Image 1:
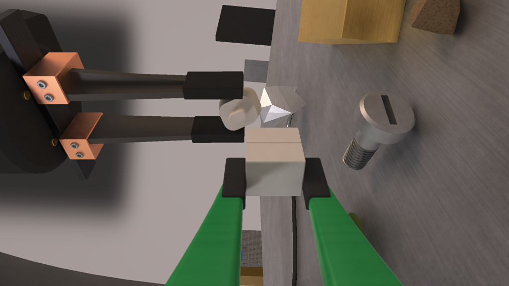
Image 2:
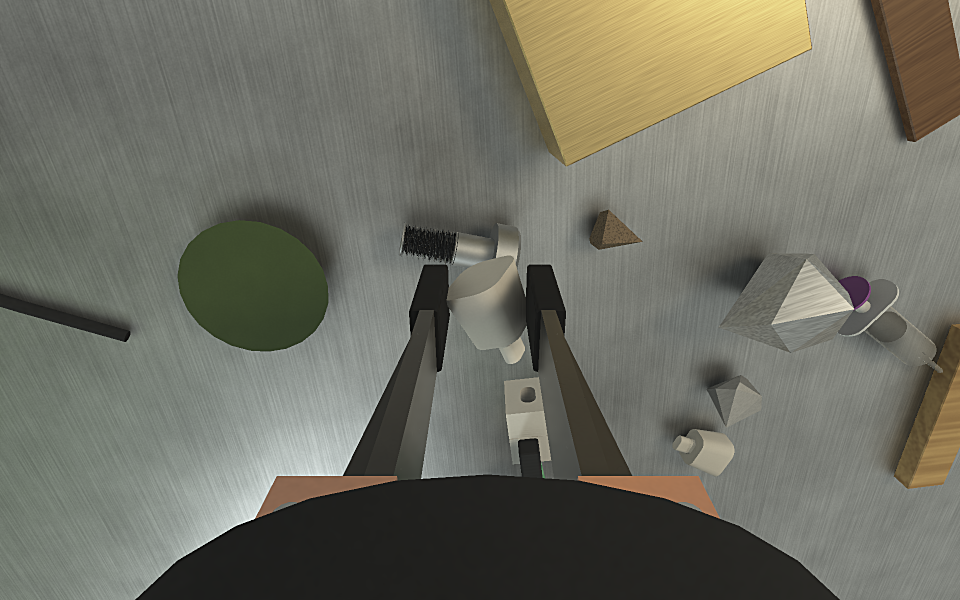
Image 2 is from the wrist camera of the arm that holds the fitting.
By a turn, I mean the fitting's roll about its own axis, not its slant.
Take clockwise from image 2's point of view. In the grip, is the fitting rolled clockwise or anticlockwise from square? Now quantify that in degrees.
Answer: 24° clockwise

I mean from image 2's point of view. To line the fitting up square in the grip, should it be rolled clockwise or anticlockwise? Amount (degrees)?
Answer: 24° anticlockwise

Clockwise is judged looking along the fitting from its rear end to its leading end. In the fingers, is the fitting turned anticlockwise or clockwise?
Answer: clockwise

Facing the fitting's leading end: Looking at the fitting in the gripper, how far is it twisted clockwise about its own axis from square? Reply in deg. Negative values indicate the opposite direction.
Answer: -24
